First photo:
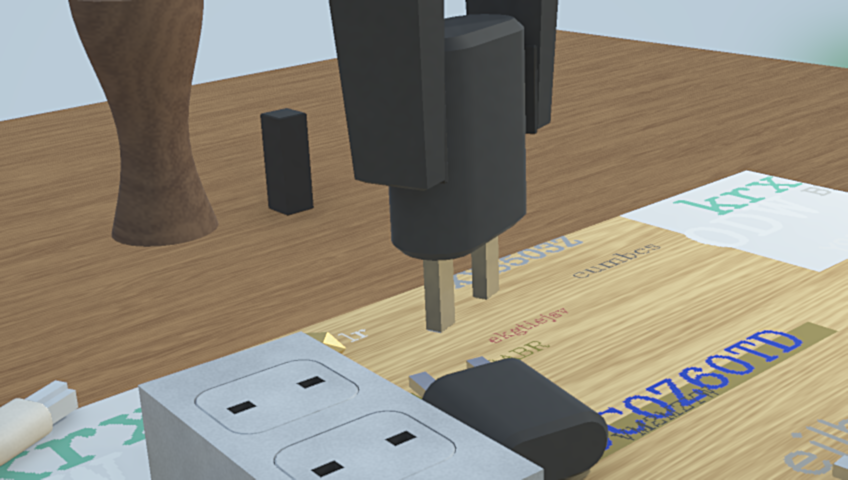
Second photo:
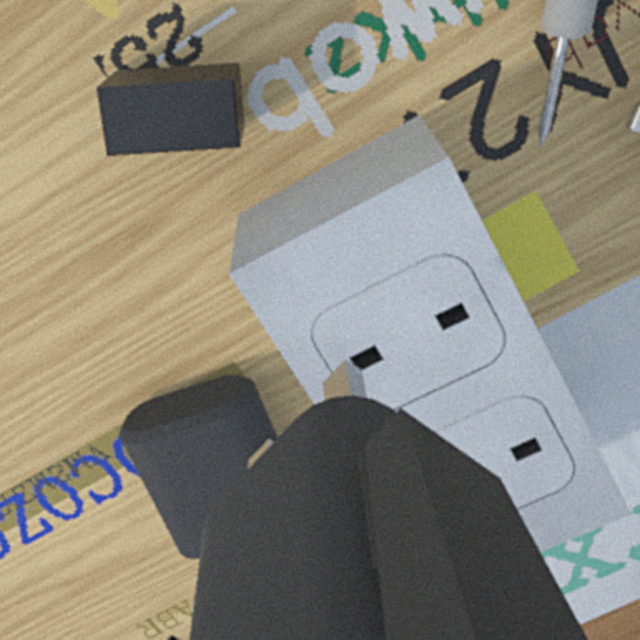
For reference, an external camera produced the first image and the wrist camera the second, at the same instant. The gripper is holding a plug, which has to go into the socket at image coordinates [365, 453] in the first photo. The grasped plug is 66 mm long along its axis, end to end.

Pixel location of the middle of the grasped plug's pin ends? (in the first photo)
[464, 311]
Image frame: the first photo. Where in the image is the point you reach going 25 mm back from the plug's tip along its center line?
[460, 208]
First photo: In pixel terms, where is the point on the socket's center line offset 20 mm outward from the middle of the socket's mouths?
[360, 379]
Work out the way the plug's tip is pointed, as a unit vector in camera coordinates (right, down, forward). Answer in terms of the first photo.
[0.04, 0.95, 0.32]
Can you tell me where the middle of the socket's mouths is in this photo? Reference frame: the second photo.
[408, 337]
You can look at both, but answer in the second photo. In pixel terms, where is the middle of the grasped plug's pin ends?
[303, 415]
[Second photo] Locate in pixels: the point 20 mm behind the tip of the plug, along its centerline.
[306, 488]
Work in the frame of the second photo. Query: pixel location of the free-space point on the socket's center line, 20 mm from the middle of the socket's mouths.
[423, 384]
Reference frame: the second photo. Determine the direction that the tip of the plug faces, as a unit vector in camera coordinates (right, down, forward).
[0.00, -0.39, 0.92]
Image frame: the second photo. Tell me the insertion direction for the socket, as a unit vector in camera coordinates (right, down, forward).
[0.00, -0.37, 0.93]
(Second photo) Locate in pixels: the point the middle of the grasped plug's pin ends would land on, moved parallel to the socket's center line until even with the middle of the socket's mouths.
[300, 320]
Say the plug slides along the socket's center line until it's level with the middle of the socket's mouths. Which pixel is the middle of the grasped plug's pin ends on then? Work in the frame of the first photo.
[468, 451]
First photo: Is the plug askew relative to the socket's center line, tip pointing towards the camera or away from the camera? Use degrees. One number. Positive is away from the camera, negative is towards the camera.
-1
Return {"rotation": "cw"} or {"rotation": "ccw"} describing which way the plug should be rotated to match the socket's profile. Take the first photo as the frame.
{"rotation": "cw"}
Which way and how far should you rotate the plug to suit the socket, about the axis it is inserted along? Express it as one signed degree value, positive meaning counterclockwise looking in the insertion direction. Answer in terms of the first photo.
-22°
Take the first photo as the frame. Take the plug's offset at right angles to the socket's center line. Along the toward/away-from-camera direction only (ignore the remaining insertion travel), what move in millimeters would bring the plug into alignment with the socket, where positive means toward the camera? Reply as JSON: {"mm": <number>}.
{"mm": -2}
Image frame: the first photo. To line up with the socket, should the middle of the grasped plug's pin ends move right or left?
left
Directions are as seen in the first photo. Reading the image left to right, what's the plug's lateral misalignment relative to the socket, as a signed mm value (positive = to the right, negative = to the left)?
+25 mm
